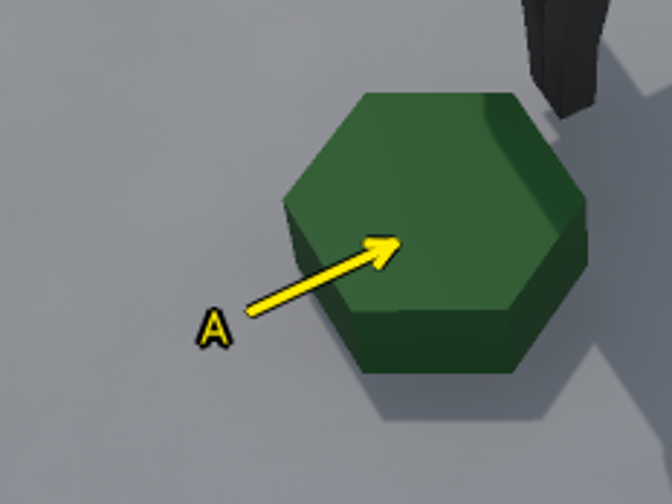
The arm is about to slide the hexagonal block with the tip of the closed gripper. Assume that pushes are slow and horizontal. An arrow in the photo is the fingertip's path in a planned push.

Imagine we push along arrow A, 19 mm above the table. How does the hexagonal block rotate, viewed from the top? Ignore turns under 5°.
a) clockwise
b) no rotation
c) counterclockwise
b
